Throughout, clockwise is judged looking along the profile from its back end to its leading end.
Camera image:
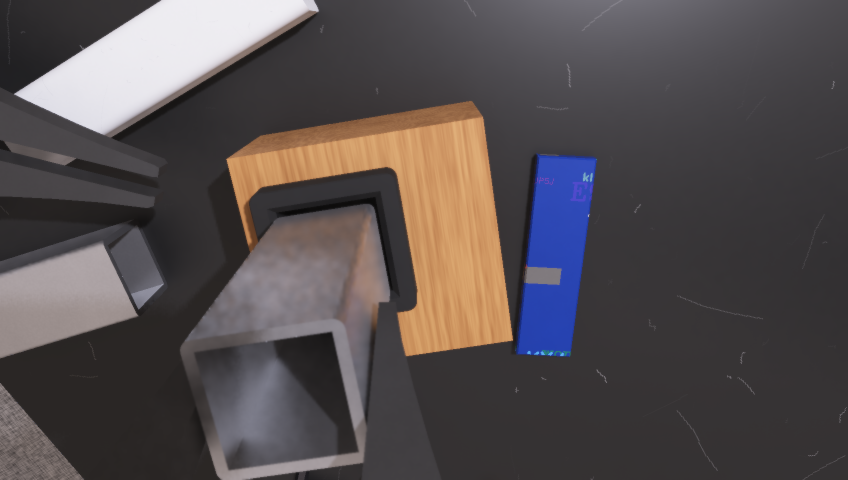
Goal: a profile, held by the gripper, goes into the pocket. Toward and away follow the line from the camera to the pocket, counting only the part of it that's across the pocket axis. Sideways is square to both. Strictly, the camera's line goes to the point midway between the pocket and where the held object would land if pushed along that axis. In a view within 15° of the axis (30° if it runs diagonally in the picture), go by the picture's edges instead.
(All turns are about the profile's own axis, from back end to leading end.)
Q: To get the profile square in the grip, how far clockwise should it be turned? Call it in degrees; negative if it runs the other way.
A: +9.3
